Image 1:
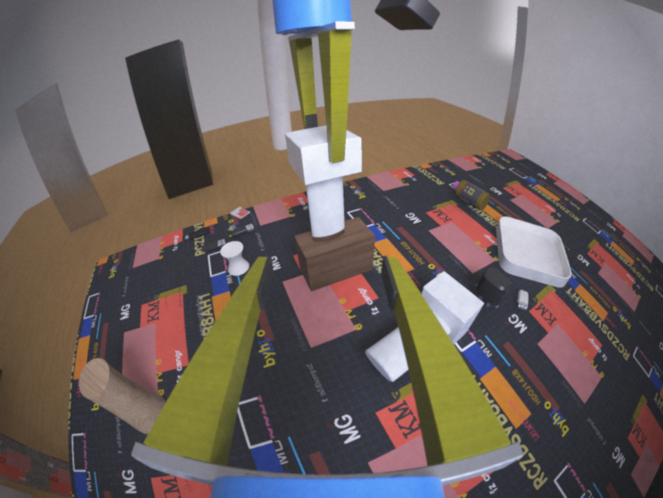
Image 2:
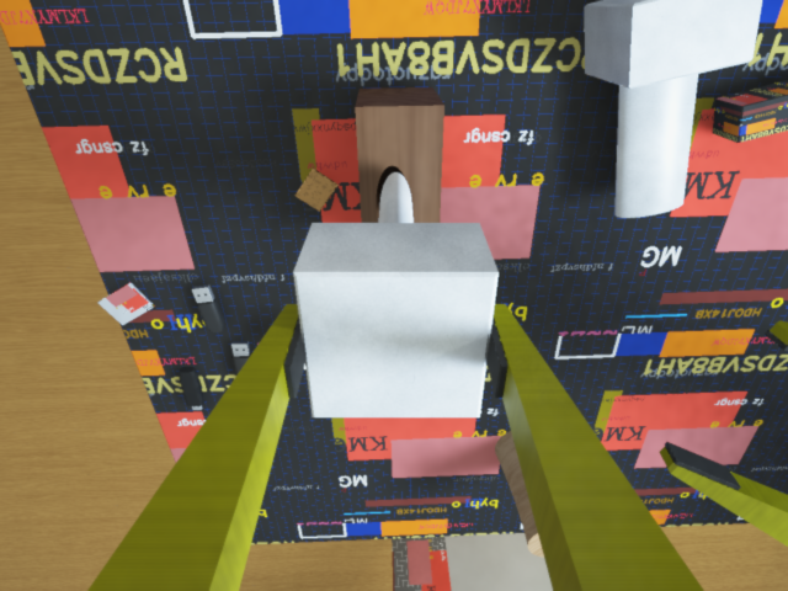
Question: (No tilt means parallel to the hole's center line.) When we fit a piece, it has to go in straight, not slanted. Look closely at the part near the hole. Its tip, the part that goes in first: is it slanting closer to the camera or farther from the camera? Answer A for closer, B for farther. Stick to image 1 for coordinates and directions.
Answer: A
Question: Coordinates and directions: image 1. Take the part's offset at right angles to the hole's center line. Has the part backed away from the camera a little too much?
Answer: No
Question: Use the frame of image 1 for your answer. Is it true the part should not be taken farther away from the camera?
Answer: No
